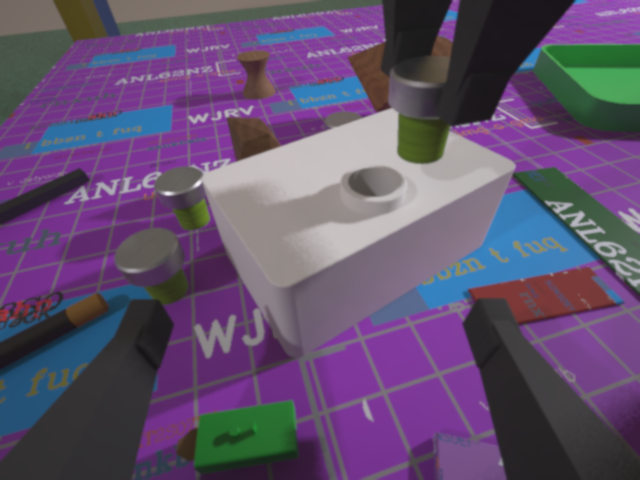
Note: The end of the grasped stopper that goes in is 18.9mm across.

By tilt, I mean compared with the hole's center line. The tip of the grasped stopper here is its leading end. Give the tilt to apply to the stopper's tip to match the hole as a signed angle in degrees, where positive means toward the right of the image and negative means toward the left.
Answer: -2°

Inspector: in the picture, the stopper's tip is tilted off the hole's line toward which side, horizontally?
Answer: Right

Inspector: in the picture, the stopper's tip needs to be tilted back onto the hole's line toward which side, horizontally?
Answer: Left

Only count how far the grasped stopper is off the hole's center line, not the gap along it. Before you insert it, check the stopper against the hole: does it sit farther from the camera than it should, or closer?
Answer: Farther

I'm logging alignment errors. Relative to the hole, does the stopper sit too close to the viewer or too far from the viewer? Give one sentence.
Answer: It sits too far from the viewer.

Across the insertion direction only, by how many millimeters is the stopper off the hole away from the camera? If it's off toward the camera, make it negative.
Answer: +11.8 mm

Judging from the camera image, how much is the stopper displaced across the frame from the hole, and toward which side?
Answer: 16.0 mm toward the right

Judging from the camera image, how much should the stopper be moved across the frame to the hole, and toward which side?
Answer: 16.0 mm toward the left

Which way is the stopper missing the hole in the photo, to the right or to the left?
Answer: It's missing it to the right.
